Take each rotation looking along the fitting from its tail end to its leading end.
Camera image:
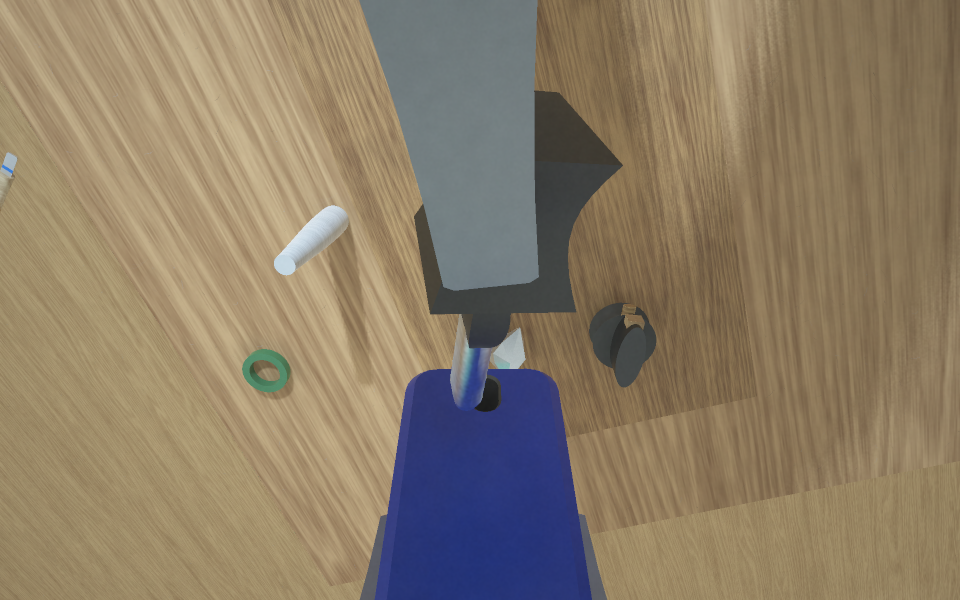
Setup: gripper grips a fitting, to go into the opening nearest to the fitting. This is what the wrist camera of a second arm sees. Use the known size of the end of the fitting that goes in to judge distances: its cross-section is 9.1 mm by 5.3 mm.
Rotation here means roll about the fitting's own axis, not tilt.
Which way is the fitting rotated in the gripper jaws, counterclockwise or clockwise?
counterclockwise

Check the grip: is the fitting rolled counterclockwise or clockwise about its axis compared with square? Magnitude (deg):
10° counterclockwise
